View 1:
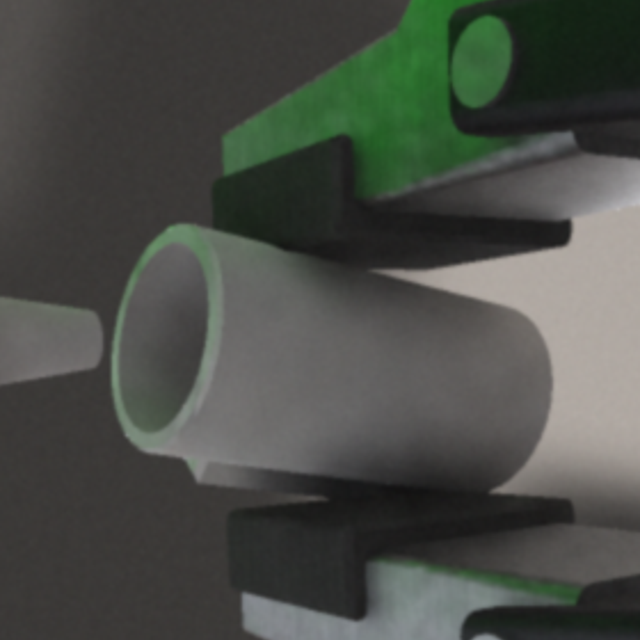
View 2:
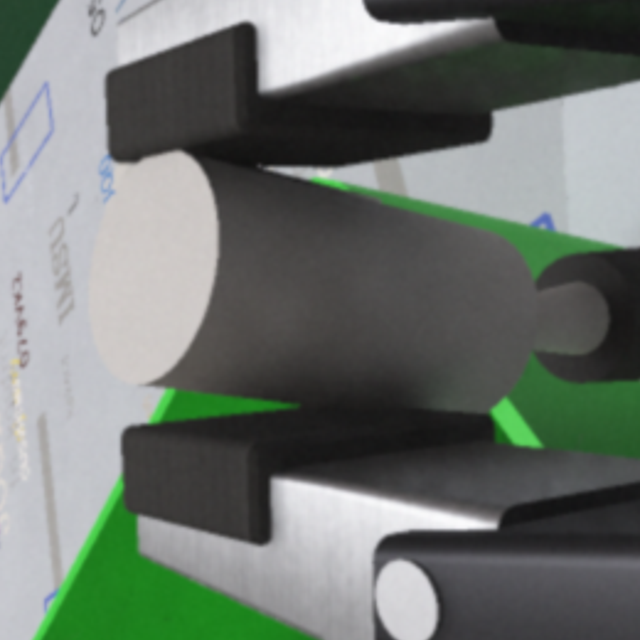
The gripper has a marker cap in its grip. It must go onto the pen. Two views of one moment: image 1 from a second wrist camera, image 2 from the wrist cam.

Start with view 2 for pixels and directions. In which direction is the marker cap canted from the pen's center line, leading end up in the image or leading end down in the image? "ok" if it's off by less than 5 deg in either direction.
down
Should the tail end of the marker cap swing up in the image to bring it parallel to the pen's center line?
no
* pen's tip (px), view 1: (91, 339)
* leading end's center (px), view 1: (160, 338)
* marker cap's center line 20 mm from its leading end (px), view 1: (374, 379)
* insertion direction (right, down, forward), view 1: [-0.85, 0.10, -0.51]
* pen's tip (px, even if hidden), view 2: (504, 323)
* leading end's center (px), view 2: (459, 327)
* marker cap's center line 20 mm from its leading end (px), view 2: (276, 292)
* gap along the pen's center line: 5.5 mm
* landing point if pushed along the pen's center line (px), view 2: (504, 323)
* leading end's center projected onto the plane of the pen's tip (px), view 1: (90, 339)
